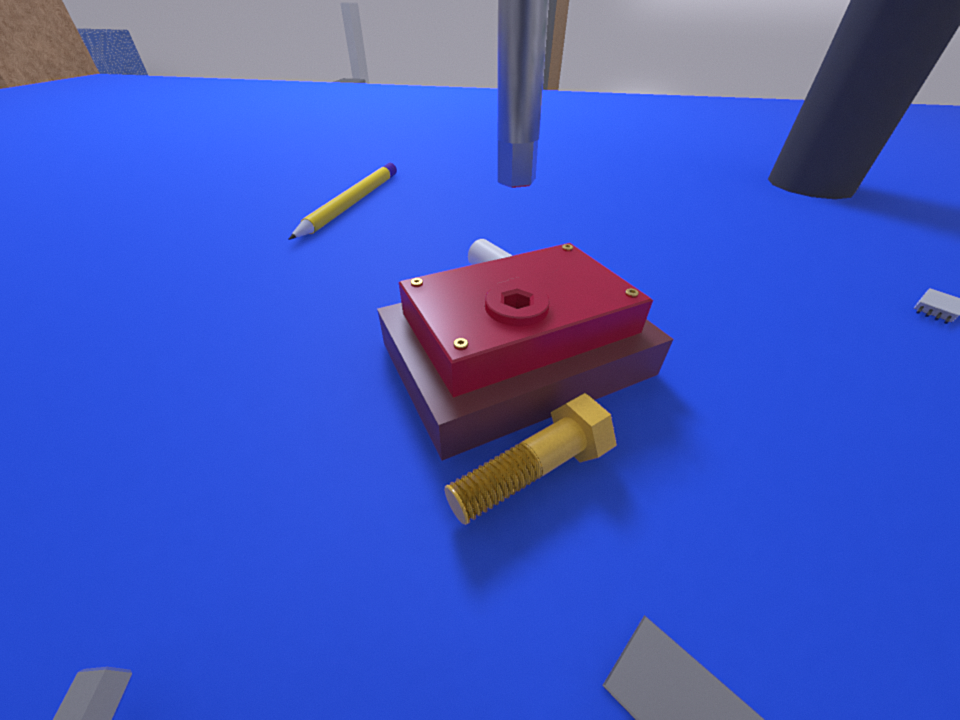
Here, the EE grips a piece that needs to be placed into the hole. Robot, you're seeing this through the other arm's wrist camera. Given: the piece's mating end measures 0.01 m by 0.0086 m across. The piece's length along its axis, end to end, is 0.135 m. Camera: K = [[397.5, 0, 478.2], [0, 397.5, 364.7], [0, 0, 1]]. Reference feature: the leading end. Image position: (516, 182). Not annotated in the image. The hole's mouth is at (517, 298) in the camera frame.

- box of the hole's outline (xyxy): [504, 290, 530, 306]
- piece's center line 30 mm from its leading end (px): (522, 27)
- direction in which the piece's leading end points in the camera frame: [0.03, 0.74, 0.67]
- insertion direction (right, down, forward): [-0.01, 0.74, 0.67]
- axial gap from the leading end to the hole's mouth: 40 mm
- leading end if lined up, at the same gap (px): (528, 171)
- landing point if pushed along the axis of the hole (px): (507, 313)
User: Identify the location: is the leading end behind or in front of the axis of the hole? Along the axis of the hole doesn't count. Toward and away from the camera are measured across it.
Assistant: in front
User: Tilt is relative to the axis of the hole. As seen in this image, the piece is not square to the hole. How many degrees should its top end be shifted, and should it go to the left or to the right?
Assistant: 2.2 degrees, to the right
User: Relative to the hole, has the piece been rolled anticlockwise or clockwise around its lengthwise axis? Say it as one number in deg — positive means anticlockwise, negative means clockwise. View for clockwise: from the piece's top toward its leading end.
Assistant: -15.0
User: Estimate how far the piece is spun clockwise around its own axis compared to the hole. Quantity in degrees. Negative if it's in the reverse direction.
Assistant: +15.0
